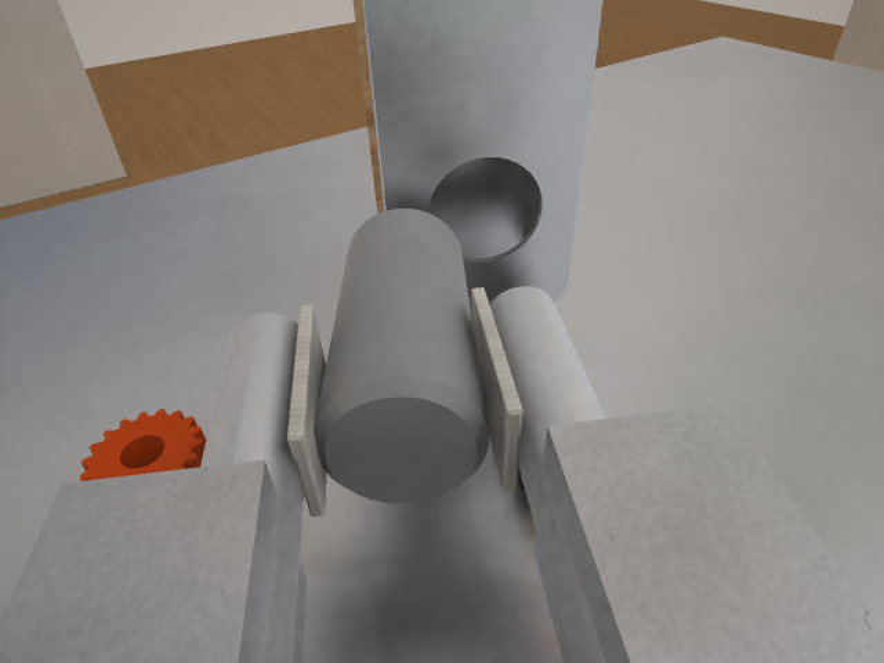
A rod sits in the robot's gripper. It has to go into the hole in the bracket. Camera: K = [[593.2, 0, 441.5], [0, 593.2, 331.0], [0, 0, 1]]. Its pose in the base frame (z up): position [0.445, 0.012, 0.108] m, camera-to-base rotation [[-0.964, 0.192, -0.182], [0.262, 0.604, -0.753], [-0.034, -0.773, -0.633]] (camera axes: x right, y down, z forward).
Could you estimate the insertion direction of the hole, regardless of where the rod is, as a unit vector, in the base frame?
[-0.14, -0.99, 0.00]
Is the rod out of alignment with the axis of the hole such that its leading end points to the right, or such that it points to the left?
right
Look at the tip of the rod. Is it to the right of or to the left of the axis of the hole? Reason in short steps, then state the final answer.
Leading end at (405, 258), hole at (485, 213)
Gap along the axis ≈ 4.1 mm
Pushed straight in, it lands at (404, 248)
Its miss has a component of 87.8 px to the left
Scale that way ≈ 4.31 px/mm
Offset = 87.8 / 4.31 = 20.4 mm
Answer: left
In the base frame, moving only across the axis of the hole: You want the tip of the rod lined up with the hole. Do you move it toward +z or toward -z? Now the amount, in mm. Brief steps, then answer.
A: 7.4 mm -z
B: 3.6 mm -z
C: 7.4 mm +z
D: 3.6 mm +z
Move to the right ≈ 20.3 mm, along [-0.97, 0.14, 0.19]
Move away from the viewer ≈ -3.6 mm, along [-0.19, 0.03, -0.98]
z: 20.3 × 0.19 + -3.6 × -0.98 = 7.4 mm
Answer: C
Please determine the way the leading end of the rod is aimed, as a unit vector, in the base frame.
[-0.22, -0.97, -0.08]
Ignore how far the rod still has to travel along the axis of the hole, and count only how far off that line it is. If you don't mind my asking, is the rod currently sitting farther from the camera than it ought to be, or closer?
farther
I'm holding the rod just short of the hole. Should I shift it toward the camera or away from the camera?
I should shift it toward the camera.
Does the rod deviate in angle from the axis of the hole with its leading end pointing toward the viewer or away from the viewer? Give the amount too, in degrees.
5° away
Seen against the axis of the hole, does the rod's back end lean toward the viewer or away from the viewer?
toward
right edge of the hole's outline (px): (541, 197)
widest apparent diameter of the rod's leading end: 96 px
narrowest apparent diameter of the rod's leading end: 85 px
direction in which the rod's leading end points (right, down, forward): [-0.04, -0.57, 0.82]
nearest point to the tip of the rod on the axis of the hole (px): (488, 221)
